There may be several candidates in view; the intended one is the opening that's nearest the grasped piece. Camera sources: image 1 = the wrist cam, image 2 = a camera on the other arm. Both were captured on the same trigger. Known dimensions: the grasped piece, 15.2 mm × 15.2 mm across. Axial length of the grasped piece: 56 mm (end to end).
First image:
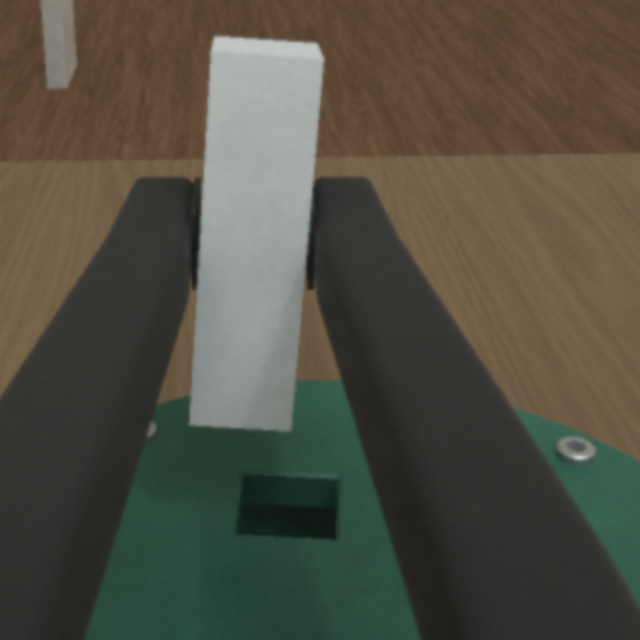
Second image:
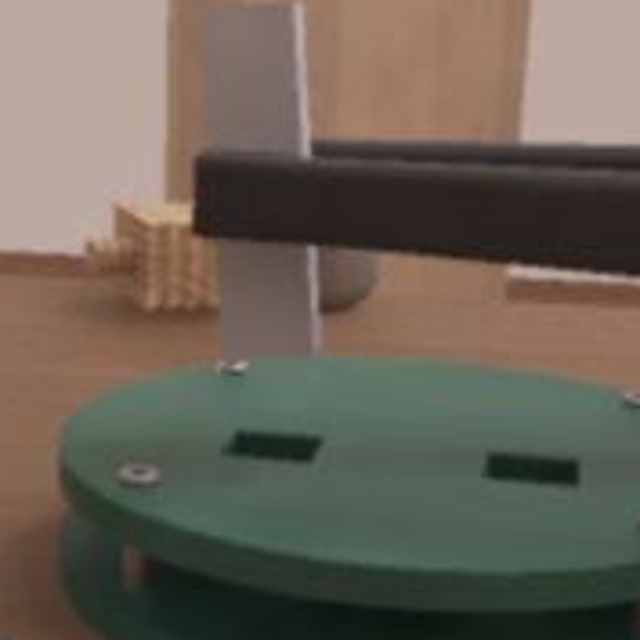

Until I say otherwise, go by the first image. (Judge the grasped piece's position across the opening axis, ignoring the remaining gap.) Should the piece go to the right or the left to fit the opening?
It should go to the right.
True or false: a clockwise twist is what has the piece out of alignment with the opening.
False
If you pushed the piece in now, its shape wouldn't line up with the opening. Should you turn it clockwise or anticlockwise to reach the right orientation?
Turn it clockwise.
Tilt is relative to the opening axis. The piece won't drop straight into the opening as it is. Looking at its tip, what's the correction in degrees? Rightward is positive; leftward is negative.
+4°
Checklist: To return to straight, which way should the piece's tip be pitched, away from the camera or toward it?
The tip should be pitched 6° away from the camera.
